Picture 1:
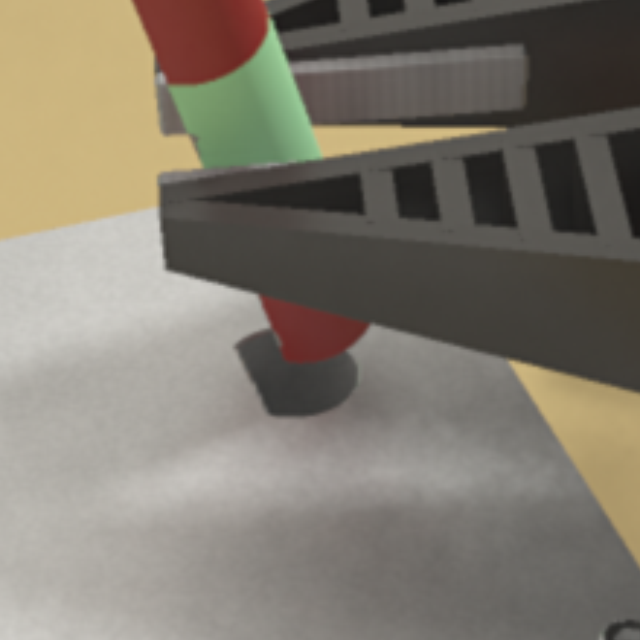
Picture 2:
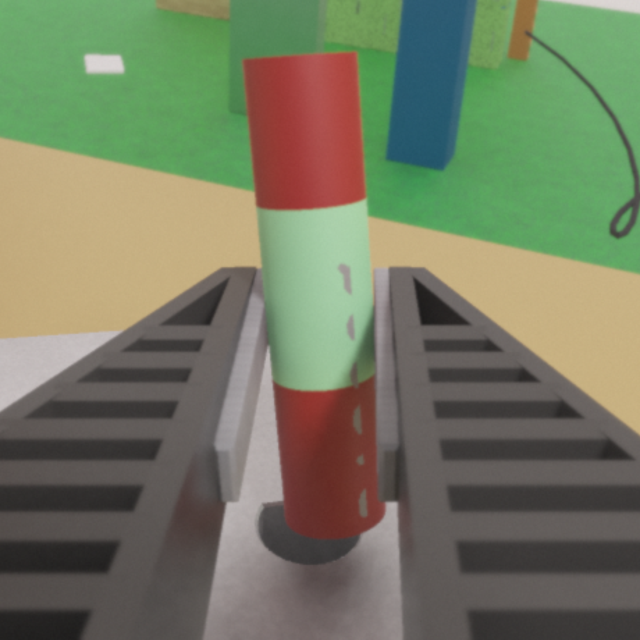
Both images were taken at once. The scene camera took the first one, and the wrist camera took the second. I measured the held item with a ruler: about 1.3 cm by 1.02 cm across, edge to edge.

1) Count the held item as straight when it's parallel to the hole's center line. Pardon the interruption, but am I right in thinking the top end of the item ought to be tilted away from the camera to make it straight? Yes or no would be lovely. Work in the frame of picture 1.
Yes
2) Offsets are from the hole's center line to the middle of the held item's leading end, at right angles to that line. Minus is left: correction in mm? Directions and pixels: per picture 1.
-2.6 mm
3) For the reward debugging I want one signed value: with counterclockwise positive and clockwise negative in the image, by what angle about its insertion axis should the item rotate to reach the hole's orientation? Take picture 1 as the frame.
15.3°
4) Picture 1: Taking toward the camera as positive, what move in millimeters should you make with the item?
3.3 mm
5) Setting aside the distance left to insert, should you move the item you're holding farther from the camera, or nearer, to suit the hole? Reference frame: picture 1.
Nearer
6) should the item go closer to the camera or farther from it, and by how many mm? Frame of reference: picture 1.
closer to the camera, 3.3 mm
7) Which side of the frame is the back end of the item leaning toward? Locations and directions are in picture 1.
Left
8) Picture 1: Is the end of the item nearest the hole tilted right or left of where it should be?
right
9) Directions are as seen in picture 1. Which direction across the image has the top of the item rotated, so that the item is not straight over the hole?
Left
